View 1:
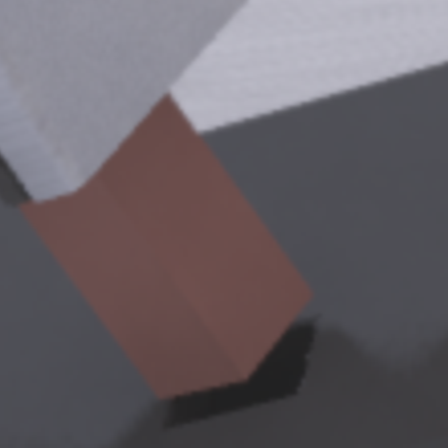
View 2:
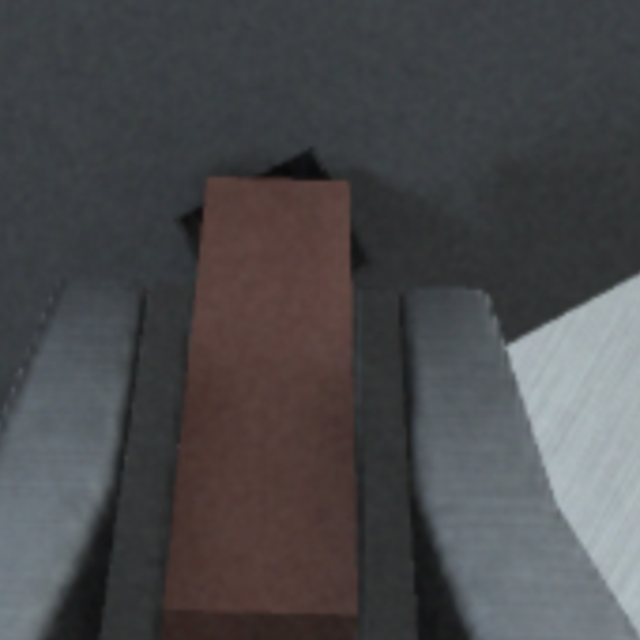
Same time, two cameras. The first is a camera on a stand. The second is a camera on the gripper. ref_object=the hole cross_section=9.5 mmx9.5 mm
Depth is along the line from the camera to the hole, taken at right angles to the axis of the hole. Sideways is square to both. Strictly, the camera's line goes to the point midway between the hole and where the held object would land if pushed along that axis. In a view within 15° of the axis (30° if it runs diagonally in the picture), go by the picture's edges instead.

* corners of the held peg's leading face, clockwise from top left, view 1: [227, 315], [313, 294], [246, 379], [159, 399]
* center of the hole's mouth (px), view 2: [276, 243]
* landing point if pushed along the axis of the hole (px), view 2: [271, 231]

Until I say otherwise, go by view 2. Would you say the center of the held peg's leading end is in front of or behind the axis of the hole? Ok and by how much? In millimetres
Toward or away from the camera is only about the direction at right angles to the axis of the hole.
in front, 0.9 mm
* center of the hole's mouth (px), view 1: [241, 371]
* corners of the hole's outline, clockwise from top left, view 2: [180, 220], [311, 151], [369, 265], [241, 333]

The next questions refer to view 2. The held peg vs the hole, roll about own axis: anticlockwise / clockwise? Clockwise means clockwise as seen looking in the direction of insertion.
clockwise

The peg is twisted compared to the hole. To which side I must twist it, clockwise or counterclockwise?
Counterclockwise
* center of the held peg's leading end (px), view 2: [275, 241]
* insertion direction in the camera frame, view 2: [-0.24, -0.27, 0.93]

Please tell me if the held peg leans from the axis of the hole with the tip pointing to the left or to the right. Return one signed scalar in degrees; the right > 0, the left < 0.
13

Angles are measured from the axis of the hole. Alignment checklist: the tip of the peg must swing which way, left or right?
left
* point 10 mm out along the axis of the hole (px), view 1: [186, 249]
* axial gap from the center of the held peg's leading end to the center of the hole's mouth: 1.4 mm
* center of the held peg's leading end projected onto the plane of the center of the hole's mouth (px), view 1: [244, 364]
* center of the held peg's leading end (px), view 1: [236, 346]
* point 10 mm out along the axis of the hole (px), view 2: [308, 317]

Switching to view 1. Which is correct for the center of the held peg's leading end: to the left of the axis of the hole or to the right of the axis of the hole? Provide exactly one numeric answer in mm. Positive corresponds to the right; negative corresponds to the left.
0.4
